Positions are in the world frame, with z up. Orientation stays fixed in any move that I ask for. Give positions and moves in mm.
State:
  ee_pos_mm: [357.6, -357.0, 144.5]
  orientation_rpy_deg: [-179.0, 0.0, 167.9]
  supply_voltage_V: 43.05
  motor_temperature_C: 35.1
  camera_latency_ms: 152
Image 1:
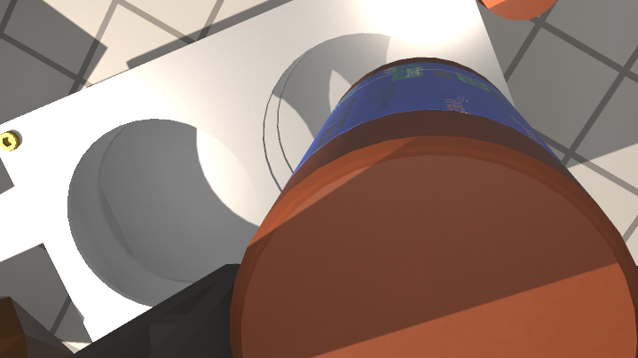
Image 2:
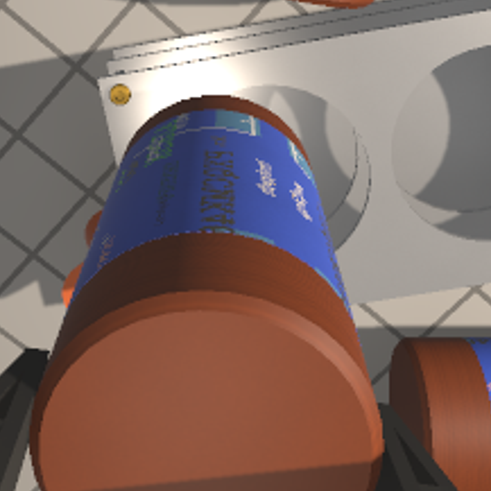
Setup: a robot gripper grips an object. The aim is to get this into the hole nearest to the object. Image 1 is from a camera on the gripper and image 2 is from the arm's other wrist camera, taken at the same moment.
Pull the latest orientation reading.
[-179.0, 0.0, 167.9]
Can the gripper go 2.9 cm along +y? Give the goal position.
[357.6, -328.0, 144.5]
